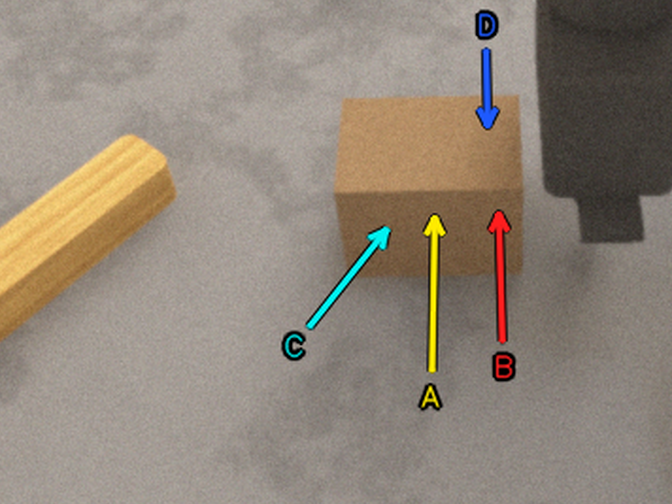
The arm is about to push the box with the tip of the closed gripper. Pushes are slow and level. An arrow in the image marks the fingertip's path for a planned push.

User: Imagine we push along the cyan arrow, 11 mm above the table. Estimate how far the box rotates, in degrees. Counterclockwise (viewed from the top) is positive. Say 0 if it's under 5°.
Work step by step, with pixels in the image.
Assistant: The push goes from (309, 326) to (385, 230).
In the image, it goes mostly up.
The center of mass is at (432, 186). Projected to the push's height, it's at (434, 212).
The push's line passes left of the center of mass.
Pushing up, left of the center of mass, turns it clockwise.
Answer: -45
